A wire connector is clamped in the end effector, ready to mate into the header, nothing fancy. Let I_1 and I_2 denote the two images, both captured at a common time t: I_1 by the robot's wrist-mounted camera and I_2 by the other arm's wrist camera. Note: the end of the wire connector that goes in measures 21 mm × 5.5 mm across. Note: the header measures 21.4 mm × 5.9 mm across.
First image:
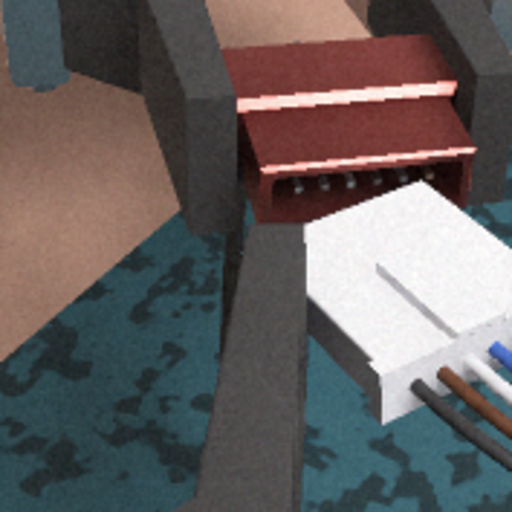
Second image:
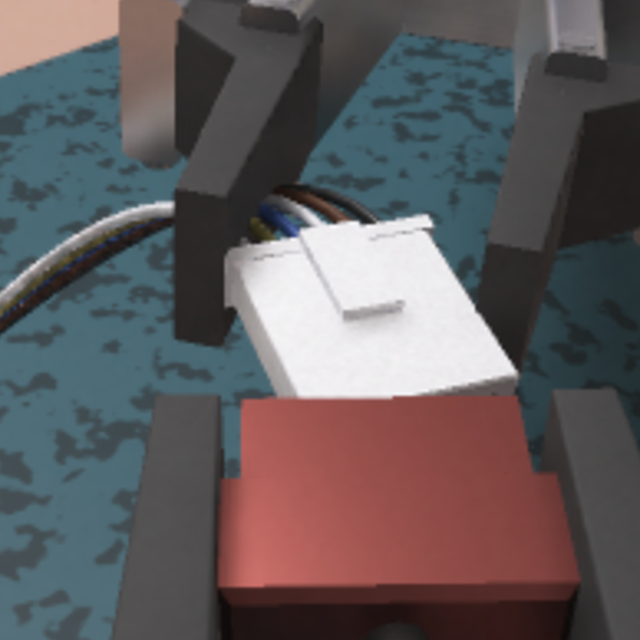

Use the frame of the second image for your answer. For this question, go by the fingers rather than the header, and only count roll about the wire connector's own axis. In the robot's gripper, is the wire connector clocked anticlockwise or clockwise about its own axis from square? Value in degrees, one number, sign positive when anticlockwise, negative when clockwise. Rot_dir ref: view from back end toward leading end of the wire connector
2
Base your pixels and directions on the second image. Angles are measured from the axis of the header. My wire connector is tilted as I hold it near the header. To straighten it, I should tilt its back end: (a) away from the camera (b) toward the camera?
a
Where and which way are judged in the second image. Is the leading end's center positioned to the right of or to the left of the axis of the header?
right
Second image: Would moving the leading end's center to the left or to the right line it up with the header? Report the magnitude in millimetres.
left, 3.5 mm
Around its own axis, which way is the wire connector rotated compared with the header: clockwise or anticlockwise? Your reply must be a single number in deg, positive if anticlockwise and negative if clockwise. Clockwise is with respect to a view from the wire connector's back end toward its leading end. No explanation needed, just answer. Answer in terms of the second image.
3
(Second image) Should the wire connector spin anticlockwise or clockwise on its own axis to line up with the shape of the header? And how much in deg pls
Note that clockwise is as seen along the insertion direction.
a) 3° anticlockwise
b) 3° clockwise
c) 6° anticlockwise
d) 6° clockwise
b
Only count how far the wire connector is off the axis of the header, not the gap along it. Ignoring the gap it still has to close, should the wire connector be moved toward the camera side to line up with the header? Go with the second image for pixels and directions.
Yes
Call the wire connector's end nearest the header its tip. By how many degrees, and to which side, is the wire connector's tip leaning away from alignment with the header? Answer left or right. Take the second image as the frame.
18 degrees, right
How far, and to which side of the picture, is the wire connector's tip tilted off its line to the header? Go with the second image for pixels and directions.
18° to the right
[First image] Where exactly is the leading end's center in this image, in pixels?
(342, 230)
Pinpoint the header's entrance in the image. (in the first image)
(368, 191)
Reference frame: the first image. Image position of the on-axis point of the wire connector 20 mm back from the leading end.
(454, 329)
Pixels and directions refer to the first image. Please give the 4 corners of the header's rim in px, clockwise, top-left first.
(272, 178), (464, 159), (458, 203), (271, 223)
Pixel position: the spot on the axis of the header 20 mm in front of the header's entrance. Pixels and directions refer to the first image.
(420, 312)
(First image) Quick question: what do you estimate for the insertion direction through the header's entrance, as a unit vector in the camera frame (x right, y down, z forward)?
[-0.25, -0.59, 0.77]
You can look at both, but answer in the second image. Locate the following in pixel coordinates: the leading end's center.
(414, 417)
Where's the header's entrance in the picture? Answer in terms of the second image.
(377, 429)
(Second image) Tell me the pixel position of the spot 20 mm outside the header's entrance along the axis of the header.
(365, 293)
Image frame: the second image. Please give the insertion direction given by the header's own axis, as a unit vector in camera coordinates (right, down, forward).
[0.02, 0.66, -0.75]
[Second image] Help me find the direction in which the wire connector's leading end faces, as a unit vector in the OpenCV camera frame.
[0.33, 0.68, -0.65]
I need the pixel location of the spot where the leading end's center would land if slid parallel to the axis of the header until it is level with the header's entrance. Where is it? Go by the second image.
(417, 445)
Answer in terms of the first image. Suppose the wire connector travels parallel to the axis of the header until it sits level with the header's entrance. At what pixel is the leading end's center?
(334, 209)
